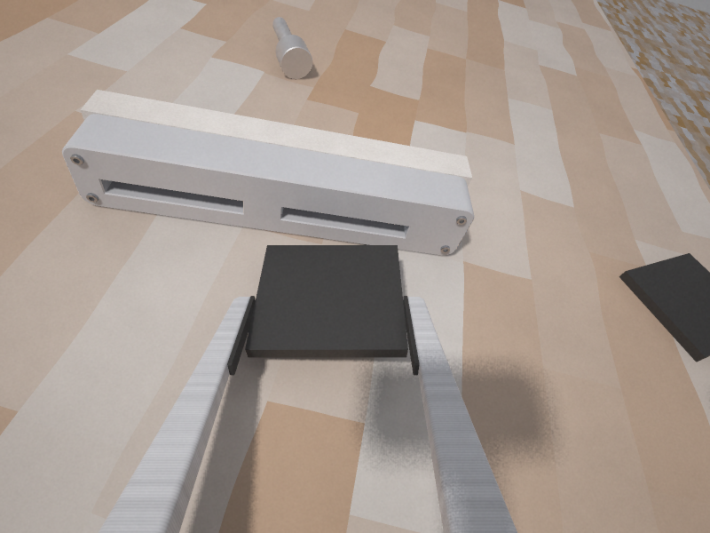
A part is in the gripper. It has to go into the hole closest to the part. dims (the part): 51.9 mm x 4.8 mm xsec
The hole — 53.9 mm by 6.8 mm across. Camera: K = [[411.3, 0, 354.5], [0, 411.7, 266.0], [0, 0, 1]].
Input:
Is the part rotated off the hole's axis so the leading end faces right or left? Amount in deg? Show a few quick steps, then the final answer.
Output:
Leading end at [332, 249]
30 mm back along its center line: [329, 308]
If it were straight, that would be at [328, 312]
The difference has a component of 1.0 px right
At about 2.82 px/mm, that's 1.0 / 2.82 = 0.4 mm
Its back end leans asin(0.4 / 30) = 1° that way, so its leading end points left
So: Left, 1°

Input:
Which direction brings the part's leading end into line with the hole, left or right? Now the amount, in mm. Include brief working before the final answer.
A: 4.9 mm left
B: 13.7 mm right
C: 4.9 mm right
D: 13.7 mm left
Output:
Leading end at [332, 249], hole at [345, 223]
Gap along the axis ≈ 14.5 mm
Pushed straight in, it lands at [334, 223]
Its miss has a component of 11.5 px left
Scale that way ≈ 2.36 px/mm
Offset = 11.5 / 2.36 = 4.9 mm
So: C

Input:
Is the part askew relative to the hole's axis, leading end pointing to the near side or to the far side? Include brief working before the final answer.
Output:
If it were straight, the part would be seen about 49° from end-on
It's seen about 44° from end-on
Its back end leans 49 - 44 = 5° to the near side, so its leading end points to the far side
So: Far side

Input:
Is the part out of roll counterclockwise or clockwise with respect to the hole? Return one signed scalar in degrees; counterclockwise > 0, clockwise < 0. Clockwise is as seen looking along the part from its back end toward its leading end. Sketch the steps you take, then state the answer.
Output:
Across its leading end, its midline runs from [268, 249] to [397, 249]
Matched to the hole, that would run from [267, 240] to [394, 257]
So it's rolled about 11° counterclockwise
So: 11

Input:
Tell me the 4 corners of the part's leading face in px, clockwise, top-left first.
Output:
[267, 244], [397, 244], [396, 253], [268, 253]

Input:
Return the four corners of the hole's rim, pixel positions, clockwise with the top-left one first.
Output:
[282, 207], [409, 227], [404, 237], [281, 219]

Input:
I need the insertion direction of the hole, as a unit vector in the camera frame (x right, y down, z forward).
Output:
[0.02, -0.78, 0.63]
